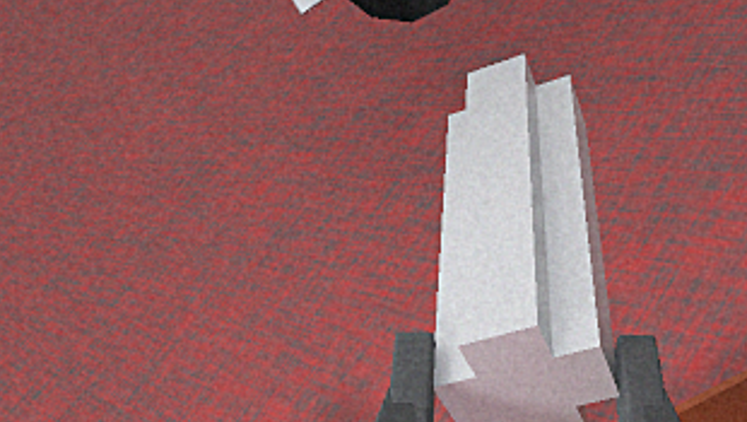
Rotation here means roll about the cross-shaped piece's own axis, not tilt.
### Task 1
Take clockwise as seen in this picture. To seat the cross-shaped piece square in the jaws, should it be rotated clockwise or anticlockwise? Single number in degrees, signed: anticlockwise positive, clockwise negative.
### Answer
-22
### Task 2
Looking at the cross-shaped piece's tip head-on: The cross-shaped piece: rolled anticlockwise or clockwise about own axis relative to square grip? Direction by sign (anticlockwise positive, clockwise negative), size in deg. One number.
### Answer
-22
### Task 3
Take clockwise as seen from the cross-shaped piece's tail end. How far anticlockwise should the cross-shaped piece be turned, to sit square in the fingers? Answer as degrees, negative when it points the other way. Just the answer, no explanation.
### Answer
-22
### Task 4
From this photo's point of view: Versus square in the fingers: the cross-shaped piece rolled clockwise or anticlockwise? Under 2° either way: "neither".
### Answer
anticlockwise
